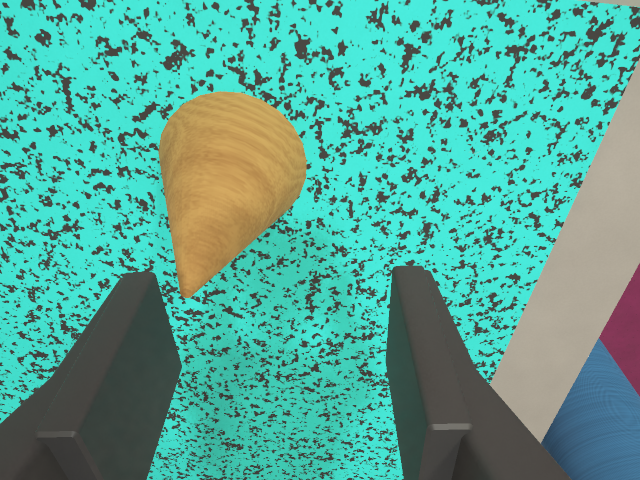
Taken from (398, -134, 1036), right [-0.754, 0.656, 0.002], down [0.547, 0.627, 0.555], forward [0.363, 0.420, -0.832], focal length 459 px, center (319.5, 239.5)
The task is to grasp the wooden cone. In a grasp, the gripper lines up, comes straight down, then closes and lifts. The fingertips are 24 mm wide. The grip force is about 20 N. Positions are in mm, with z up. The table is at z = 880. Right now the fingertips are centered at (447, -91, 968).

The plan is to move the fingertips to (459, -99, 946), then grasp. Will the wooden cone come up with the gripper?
Yes

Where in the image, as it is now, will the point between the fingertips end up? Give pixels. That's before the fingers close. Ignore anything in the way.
(223, 262)

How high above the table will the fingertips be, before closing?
66 mm

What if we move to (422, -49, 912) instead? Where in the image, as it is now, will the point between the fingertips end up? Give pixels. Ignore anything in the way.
(438, 233)

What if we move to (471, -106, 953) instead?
(163, 288)

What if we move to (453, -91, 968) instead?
(257, 334)

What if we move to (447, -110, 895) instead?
(252, 124)
